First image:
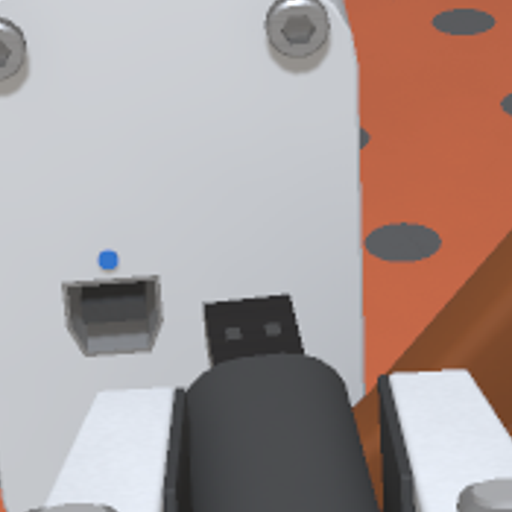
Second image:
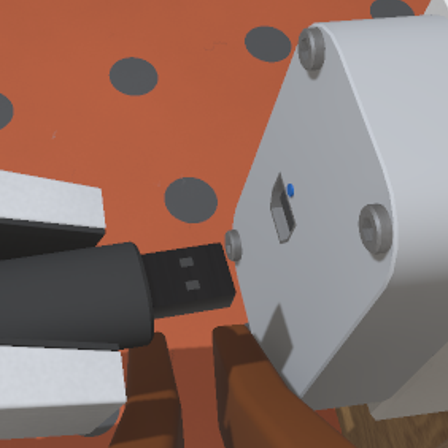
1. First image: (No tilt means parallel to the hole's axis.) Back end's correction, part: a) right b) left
b

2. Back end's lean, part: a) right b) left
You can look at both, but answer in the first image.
a

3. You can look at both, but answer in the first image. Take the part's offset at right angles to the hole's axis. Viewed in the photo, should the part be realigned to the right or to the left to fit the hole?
Left

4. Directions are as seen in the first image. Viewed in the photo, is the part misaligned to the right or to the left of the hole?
Right

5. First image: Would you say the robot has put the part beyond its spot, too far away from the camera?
No
